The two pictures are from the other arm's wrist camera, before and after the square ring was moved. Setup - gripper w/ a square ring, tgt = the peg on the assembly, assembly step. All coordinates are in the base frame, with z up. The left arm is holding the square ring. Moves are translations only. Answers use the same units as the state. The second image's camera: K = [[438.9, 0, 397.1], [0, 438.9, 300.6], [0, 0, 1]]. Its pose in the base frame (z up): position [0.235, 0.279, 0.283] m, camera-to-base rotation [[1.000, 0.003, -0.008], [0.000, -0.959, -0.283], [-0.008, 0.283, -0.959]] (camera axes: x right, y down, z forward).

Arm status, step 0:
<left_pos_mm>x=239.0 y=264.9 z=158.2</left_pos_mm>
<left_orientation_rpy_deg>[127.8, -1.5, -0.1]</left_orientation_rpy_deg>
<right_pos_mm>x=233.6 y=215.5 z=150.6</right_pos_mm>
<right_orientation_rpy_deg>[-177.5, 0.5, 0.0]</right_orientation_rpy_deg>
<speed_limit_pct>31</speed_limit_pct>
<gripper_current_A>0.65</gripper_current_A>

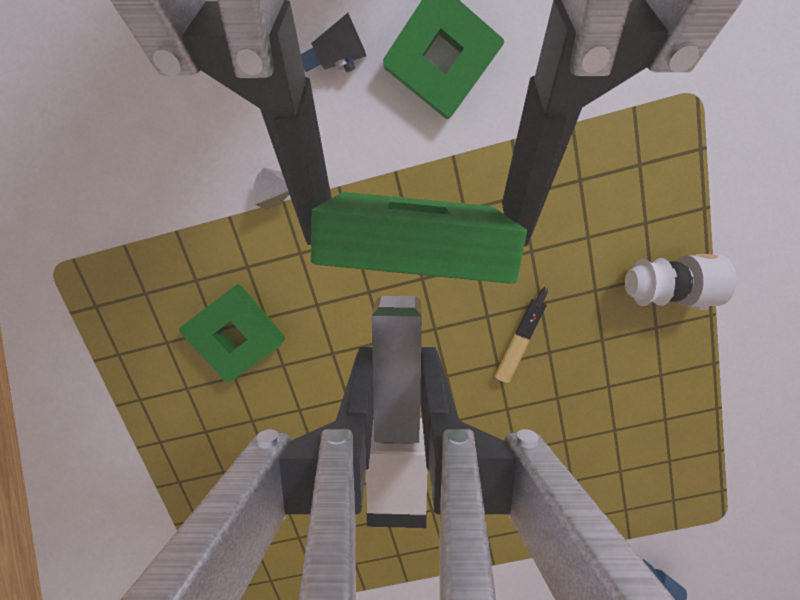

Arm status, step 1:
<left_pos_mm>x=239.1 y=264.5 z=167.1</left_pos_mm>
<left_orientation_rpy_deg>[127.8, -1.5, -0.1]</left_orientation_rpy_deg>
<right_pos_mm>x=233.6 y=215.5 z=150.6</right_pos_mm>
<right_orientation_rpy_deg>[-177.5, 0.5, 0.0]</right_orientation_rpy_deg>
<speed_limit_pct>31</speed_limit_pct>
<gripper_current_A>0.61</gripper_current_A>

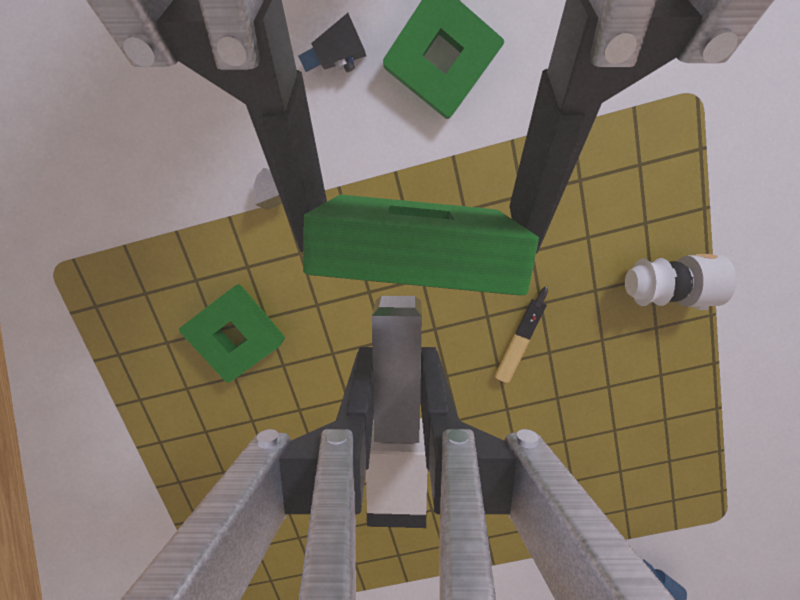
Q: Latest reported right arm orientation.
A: [-177.5, 0.5, 0.0]

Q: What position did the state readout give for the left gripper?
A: x=239.1 y=264.5 z=167.1
